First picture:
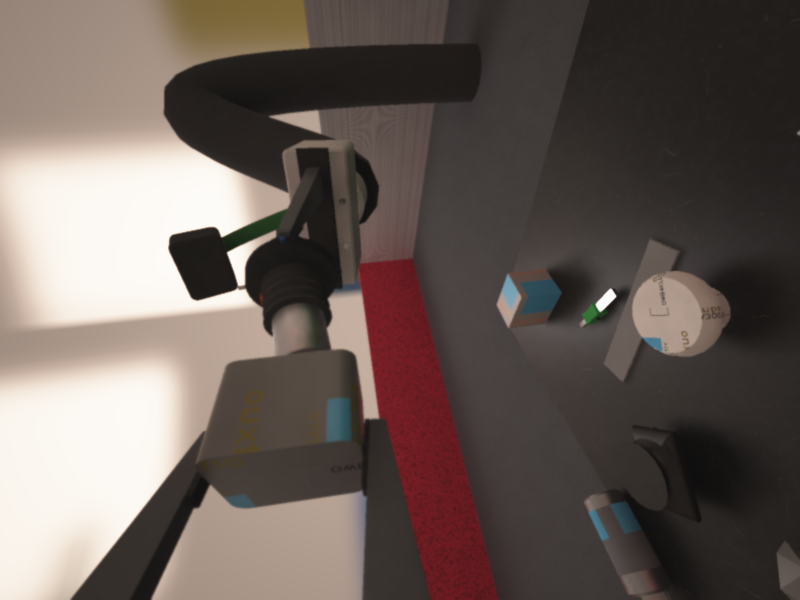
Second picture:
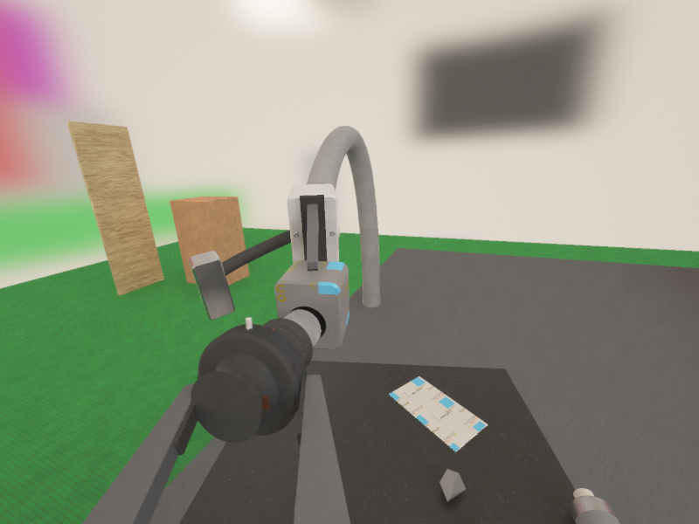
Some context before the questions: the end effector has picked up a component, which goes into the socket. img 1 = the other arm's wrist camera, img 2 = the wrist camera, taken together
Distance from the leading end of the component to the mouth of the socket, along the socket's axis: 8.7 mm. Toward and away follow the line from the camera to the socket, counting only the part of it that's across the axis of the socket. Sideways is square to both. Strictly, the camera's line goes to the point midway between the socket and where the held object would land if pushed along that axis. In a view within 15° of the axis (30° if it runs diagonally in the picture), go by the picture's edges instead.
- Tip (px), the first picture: [305, 364]
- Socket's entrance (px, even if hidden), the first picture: [312, 380]
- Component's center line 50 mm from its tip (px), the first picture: [293, 282]
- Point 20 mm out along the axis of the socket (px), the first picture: [314, 342]
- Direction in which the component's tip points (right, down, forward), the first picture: [0.30, 0.70, -0.64]
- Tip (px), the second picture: [302, 327]
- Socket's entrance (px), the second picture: [306, 324]
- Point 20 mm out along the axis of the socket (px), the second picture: [296, 344]
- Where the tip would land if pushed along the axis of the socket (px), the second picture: [306, 319]
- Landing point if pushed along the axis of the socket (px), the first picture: [304, 382]
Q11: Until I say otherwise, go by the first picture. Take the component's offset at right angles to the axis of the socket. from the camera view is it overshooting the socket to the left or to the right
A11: to the left
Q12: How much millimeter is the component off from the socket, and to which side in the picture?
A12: 3.0 mm to the left
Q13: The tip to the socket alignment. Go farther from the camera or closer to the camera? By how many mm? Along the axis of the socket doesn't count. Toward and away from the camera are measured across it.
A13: Closer, 1.4 mm
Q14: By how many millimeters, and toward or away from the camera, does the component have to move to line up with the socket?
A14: 1.4 mm toward the camera.
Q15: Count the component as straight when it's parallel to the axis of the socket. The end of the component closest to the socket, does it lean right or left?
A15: It leans right.
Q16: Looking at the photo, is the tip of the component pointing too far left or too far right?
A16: It's pointing too far right.
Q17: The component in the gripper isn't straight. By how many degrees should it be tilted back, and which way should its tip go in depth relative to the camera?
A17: 3°, tip toward the camera
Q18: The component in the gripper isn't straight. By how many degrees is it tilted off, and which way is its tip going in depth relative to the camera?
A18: 3°, tip away from the camera
